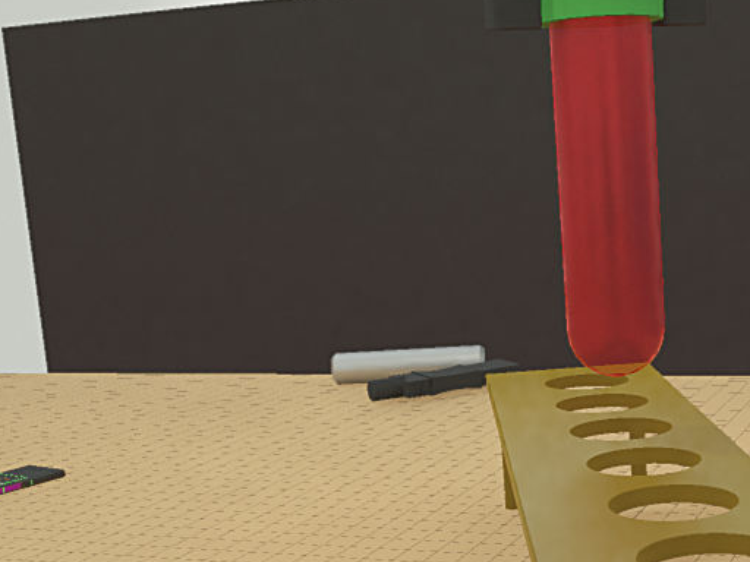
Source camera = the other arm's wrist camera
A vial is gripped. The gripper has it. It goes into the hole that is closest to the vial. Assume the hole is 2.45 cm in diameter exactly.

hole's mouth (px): [620, 428]
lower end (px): [618, 375]
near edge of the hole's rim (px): [621, 440]
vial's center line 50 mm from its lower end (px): [607, 160]
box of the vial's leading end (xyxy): [608, 373, 627, 376]
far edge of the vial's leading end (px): [618, 373]
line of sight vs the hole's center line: 78°
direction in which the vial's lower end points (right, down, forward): [0.06, 0.98, 0.18]
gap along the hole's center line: 12.9 mm
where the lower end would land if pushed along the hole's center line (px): [621, 428]
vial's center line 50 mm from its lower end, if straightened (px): [607, 160]
